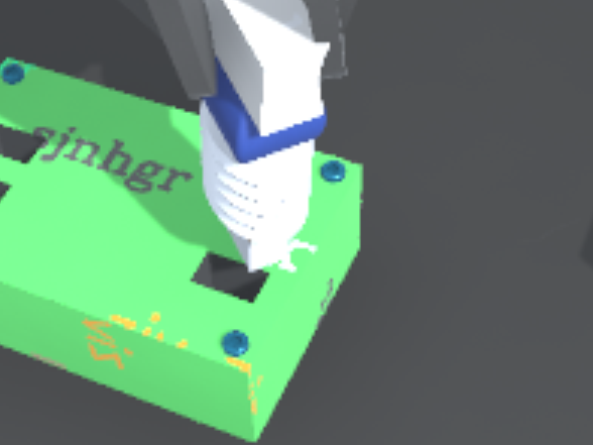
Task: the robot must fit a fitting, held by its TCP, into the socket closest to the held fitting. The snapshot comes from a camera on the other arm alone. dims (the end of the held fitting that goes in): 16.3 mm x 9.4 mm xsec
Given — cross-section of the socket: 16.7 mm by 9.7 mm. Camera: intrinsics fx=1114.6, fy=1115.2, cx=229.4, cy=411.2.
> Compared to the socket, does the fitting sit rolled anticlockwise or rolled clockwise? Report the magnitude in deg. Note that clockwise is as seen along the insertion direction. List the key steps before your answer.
Across its tip, its midline runs from [236, 245] to [271, 232]
Matched to the socket, that would run from [245, 253] to [262, 224]
So it's rolled about 40° clockwise
Answer: 40 degrees clockwise
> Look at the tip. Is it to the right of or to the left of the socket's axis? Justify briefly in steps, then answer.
Tip at [254, 239], socket at [230, 277]
Gap along the axis ≈ 8.9 mm
Pushed straight in, it lands at [256, 263]
Its miss has a component of 27.4 px to the right
Scale that way ≈ 4.25 px/mm
Offset = 27.4 / 4.25 = 6.4 mm
Answer: Right
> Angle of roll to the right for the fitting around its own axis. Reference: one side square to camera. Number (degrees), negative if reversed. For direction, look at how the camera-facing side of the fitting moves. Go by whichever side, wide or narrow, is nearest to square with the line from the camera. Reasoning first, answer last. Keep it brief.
Across its tip, its midline runs from [236, 245] to [271, 232]
Square to the camera, that would run from [234, 238] to [273, 239]
So it's rolled about 25° to the right
Answer: 25
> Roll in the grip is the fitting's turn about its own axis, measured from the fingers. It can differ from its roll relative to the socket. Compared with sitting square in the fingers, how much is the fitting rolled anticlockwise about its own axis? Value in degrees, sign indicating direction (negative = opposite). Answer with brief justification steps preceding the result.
Across its tip, its midline runs from [236, 245] to [271, 232]
Square in the fingers, that would run from [234, 239] to [273, 238]
So it's rolled about 22° anticlockwise
Answer: 22
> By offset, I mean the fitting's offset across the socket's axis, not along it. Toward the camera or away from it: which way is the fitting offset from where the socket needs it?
Away
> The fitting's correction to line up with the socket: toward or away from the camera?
Toward
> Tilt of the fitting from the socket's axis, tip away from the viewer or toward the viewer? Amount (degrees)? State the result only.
5 degrees away
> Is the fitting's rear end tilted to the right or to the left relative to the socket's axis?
Right
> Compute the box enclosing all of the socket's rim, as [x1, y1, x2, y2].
[189, 251, 271, 303]
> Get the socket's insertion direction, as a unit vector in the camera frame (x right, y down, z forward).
[0.08, 0.51, 0.86]
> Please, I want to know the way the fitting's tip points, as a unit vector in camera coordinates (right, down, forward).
[0.01, 0.43, 0.90]
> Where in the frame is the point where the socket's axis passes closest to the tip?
[227, 253]
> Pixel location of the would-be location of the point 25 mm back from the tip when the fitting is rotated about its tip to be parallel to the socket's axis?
[247, 162]
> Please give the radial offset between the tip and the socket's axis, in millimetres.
7.2
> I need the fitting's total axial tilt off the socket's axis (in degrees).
6
